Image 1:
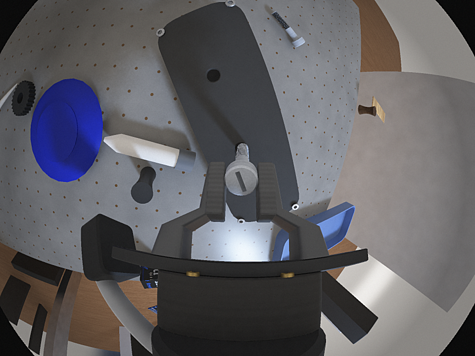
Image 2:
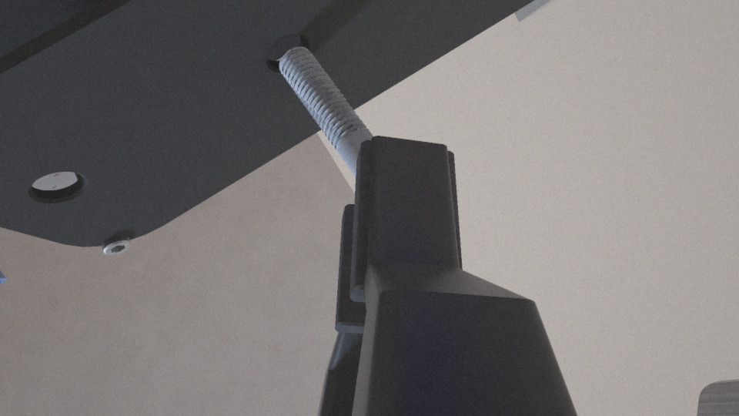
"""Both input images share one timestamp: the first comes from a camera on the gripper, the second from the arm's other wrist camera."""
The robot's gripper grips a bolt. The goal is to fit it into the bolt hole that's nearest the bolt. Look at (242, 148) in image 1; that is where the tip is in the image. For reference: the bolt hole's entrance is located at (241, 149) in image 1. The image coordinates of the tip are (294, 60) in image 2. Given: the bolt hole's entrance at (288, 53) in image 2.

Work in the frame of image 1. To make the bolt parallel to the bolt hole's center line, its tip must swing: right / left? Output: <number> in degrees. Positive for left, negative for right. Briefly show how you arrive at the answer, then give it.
Tip at (242, 148)
30 mm back along its center line: (241, 165)
If it were straight, that would be at (243, 166)
The difference has a component of 1.3 px left
At about 1.86 px/mm, that's 1.3 / 1.86 = 0.7 mm
Its back end leans asin(0.7 / 30) = 1° that way, so its tip points right
Final answer: +1
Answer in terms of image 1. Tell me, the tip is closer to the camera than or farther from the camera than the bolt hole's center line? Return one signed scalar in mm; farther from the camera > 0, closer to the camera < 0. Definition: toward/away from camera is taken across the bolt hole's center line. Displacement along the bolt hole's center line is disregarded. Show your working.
Image 1: tip at (242, 148), bolt hole at (241, 149)
Image 2: tip at (294, 60), bolt hole at (288, 53)
Let g be the gap along the axis, d the offset away from image 1's camera, and s the offset to the right in image 1
s ≈ 1.2 mm
In image 1 it looks -0.5 mm out along the axis: 0.32 g + 0.95 d - 0.01 s = -0.5
In image 2 it looks 1.9 mm out along the axis: 0.77 g - 0.26 d + 0.59 s = 1.9
Solving: g = 1.2 mm, d = -0.9 mm
Final answer: -0.9
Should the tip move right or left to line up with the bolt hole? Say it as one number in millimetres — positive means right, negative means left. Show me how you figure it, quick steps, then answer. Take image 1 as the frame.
Tip at (242, 148), bolt hole at (241, 149)
Gap along the axis ≈ 1.2 mm
Pushed straight in, it lands at (242, 147)
Its miss has a component of 1.7 px right
Scale that way ≈ 1.41 px/mm
Offset = 1.7 / 1.41 = 1.2 mm
Final answer: -1.2
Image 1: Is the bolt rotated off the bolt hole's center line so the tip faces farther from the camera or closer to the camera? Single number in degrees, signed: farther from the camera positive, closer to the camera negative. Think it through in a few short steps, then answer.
If it were straight, the bolt would be seen about 19° from end-on
It's seen about 17° from end-on
Its back end leans 19 - 17 = 2° closer to the camera, so its tip points farther from the camera
Final answer: +2
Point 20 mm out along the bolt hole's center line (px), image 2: (333, 121)
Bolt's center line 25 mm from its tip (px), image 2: (355, 143)
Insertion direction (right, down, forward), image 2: [-0.53, -0.80, 0.29]
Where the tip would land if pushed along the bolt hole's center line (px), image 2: (291, 56)
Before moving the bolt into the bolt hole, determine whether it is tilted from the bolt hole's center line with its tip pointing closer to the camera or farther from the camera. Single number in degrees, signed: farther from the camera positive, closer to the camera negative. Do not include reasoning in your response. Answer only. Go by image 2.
+1
